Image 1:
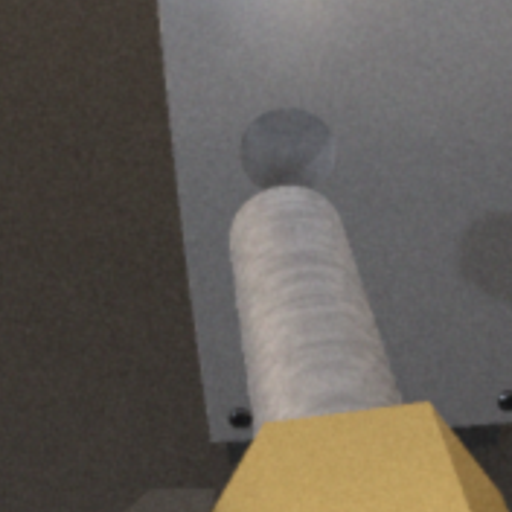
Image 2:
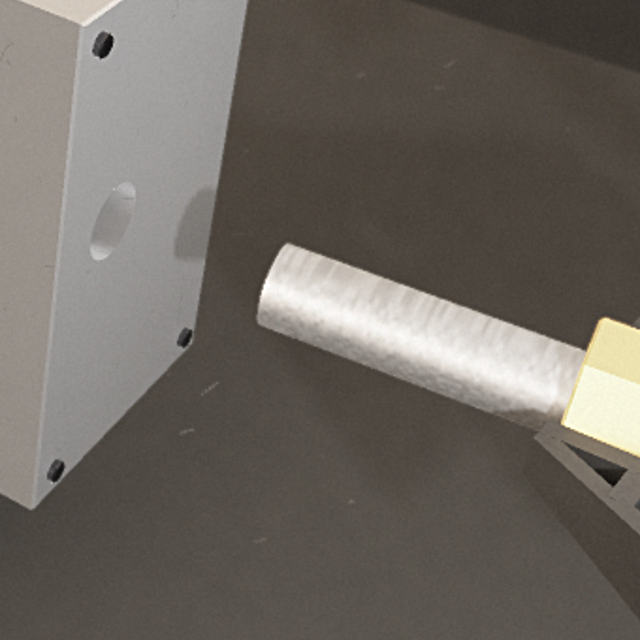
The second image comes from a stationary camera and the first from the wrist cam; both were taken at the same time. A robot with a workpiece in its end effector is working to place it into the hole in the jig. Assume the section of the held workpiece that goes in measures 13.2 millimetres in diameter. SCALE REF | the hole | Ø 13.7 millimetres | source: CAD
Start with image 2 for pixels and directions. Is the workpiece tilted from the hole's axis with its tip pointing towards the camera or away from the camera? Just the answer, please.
Towards
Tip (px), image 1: (286, 237)
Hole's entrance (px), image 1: (287, 152)
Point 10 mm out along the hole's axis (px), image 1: (288, 182)
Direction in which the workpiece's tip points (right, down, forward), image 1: [-0.19, -0.50, 0.84]
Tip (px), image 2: (274, 284)
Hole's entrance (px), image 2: (113, 221)
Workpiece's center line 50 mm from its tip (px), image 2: (602, 406)
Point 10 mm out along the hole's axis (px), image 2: (166, 245)
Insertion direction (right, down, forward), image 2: [-0.83, -0.36, 0.44]
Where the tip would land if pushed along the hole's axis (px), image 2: (113, 212)
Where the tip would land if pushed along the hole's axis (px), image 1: (285, 140)

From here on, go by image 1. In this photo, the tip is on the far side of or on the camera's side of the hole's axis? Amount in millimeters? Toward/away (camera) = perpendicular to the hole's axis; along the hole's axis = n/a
Camera's side, 1.8 mm

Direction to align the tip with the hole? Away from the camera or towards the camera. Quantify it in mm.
Away, 1.8 mm
